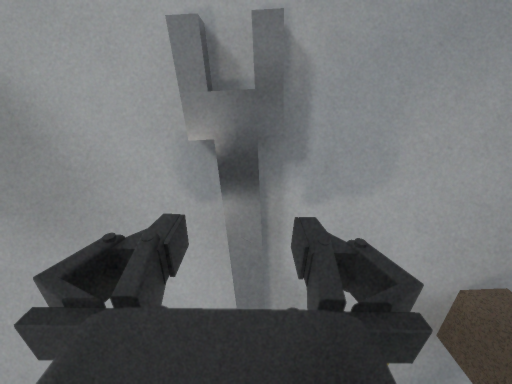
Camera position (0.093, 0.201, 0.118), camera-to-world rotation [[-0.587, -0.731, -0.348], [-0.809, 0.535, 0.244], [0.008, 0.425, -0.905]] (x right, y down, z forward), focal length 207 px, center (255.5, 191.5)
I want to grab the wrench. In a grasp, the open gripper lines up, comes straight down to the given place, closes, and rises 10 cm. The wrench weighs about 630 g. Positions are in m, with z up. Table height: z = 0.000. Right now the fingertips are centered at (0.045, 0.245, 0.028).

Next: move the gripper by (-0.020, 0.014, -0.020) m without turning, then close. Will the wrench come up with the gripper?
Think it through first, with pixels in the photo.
Open fingertips: (201, 242) and (285, 244)
Their height above the table: 0.008 m
Way in: clear.
The fingers overlap it by 0.005 m from their tips.
Width at the pads: 0.022 m
Once gripped, the pads press on it head-on.
Weight: about 630 g
Center of mass: (245, 239), 0.002 m horizontally from the middle of where it's gripped
The pads can hold that.
Answer: Yes
